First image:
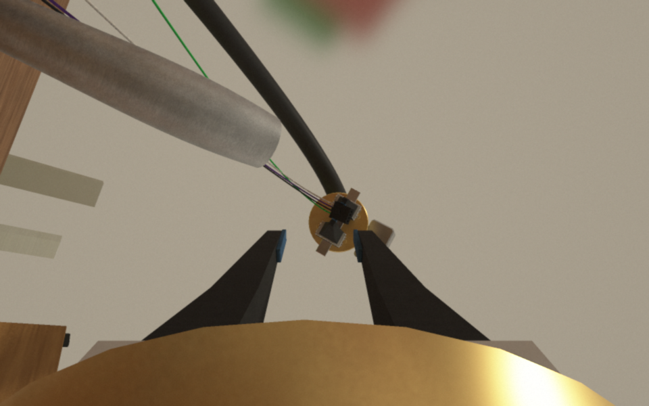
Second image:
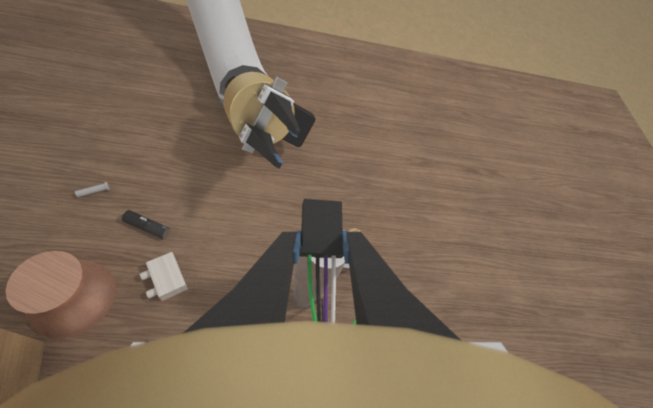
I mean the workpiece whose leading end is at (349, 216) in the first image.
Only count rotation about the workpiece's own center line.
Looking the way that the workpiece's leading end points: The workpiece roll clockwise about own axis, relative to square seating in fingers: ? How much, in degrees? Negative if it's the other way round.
10.9
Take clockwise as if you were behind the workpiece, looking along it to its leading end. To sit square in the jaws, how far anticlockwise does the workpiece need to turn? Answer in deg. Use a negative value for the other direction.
10.9
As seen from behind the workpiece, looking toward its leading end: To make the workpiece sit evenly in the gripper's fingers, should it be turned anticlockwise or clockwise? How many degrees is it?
Anticlockwise, 10.9°
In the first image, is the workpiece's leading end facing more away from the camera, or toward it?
Toward
